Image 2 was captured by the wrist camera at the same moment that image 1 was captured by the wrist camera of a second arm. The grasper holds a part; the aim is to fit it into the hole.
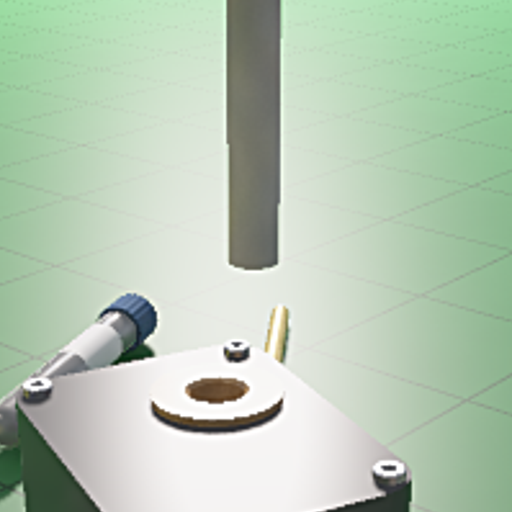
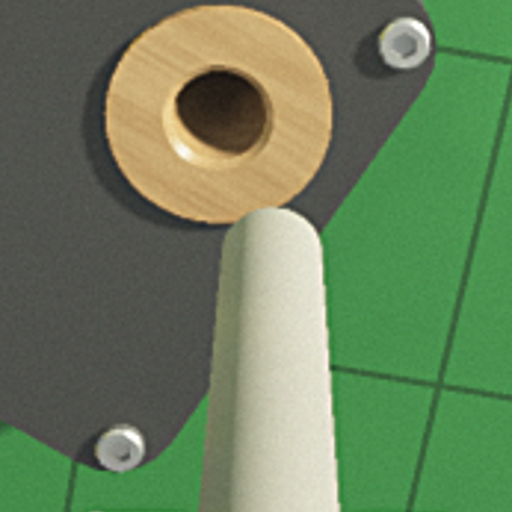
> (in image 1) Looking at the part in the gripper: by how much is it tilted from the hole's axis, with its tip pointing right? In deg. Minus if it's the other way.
-0.8
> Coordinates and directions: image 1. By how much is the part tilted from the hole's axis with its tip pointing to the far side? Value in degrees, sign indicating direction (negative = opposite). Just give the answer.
1.0
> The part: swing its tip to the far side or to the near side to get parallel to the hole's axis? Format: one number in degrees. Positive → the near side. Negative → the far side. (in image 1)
1.0
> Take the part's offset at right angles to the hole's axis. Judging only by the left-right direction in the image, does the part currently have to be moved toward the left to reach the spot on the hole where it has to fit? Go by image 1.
Yes
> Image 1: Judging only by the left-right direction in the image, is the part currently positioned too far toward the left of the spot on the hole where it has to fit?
No
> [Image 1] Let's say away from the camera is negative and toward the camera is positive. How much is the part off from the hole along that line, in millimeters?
-2.4 mm
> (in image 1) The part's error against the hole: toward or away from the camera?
Away
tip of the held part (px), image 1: [253, 261]
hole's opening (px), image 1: [216, 389]
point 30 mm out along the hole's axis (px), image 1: [212, 250]
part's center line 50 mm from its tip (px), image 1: [253, 5]
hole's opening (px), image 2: [218, 118]
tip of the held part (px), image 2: [271, 253]
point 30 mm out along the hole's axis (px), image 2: [207, 217]
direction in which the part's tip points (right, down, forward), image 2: [0.02, -0.26, 0.96]
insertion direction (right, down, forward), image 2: [0.02, -0.24, 0.97]
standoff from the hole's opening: 26.8 mm
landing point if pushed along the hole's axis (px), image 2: [271, 159]
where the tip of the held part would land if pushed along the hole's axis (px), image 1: [255, 383]
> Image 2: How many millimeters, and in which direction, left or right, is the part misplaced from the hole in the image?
6.6 mm, right
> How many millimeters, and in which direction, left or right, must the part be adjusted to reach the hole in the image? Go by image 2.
6.6 mm, left
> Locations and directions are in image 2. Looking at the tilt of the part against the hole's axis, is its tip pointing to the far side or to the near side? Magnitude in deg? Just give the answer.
near side, 1.3°
